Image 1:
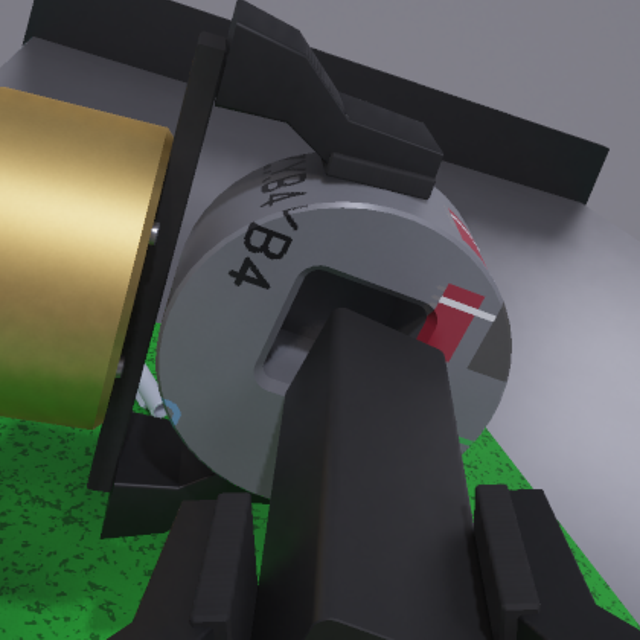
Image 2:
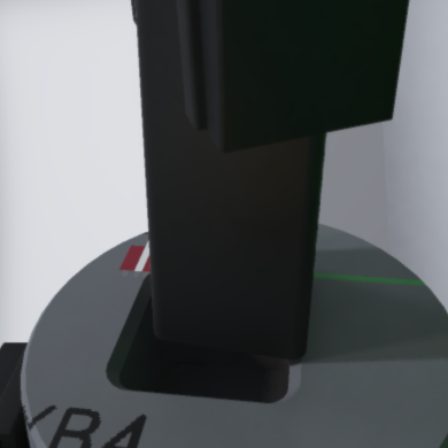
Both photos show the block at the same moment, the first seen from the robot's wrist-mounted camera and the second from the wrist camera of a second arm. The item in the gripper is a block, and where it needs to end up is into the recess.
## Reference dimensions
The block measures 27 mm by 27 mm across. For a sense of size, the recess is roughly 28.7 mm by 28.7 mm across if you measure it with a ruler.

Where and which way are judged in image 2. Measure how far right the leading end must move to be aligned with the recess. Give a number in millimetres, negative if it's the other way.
-5.1

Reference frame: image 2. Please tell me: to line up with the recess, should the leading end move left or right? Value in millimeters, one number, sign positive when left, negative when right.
5.1

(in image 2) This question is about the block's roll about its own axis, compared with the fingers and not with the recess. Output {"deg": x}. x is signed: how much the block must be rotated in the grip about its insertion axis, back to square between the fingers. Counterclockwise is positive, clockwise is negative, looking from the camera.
{"deg": 28.2}

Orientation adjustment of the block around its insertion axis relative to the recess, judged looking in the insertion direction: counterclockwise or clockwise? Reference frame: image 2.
counterclockwise

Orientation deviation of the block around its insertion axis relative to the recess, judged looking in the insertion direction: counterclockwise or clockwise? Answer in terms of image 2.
clockwise

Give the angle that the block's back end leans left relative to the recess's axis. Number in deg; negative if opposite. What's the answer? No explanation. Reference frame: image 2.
-1.5

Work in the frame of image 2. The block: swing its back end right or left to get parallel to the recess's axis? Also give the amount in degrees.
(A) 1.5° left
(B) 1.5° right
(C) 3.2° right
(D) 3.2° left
A

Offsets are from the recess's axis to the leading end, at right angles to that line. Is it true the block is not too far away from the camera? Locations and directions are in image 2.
No

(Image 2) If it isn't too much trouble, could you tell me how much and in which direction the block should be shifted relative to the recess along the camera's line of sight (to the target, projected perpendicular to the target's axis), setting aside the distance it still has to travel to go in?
5.5 mm toward the camera

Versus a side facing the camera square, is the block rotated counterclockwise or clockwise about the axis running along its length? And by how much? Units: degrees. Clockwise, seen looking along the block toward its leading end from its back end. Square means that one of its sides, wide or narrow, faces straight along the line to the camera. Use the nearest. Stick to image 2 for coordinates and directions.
clockwise, 8.9°

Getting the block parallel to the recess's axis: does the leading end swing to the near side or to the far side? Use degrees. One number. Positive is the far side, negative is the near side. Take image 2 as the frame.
-4.3

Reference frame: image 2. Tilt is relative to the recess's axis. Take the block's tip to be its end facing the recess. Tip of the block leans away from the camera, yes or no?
Yes
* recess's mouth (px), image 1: (345, 347)
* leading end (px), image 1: (364, 376)
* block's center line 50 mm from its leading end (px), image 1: (365, 561)
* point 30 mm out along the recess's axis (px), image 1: (355, 437)
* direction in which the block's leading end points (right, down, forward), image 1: [-0.02, -0.37, 0.93]
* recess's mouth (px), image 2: (213, 325)
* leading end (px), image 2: (239, 295)
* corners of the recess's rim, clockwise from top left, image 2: (156, 271), (295, 281), (287, 395), (112, 379)
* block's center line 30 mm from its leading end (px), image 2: (243, 160)
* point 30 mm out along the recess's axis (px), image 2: (208, 180)
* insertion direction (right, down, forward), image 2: [0.01, 0.93, 0.37]
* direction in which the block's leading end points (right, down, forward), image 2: [-0.02, 0.90, 0.43]
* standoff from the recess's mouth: 2.2 mm
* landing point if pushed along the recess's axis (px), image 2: (240, 304)
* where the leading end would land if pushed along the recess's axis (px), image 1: (363, 371)

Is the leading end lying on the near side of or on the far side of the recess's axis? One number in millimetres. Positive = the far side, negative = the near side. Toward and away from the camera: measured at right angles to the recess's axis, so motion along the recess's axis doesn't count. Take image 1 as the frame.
6.7

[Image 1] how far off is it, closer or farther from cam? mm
farther, 6.7 mm
